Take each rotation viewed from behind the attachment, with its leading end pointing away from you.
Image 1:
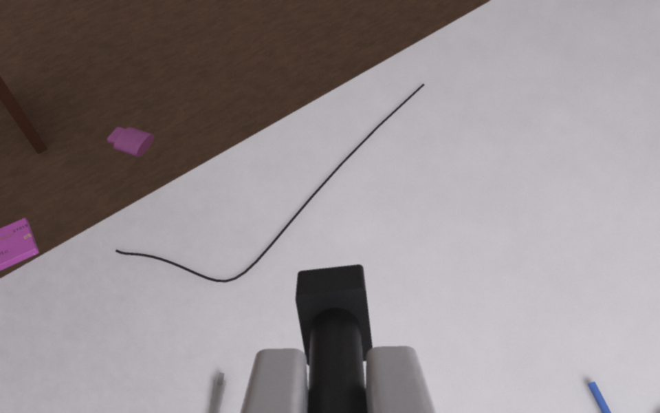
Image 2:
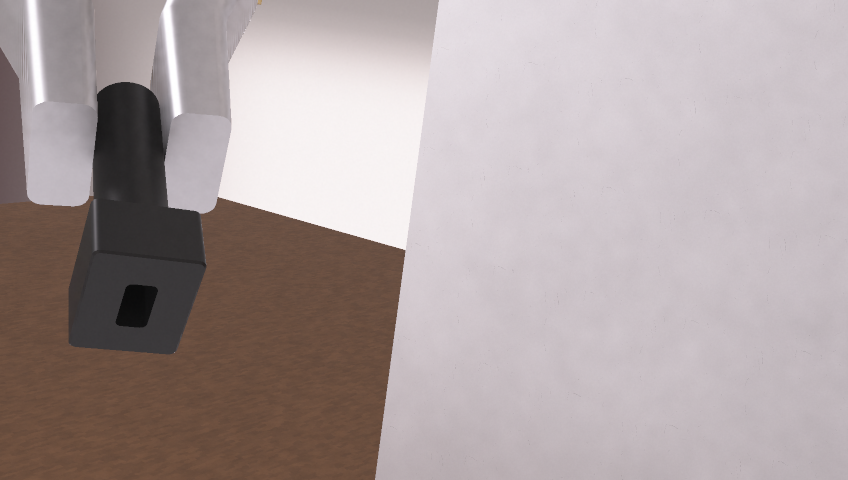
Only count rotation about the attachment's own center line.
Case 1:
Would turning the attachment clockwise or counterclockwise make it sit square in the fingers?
Clockwise
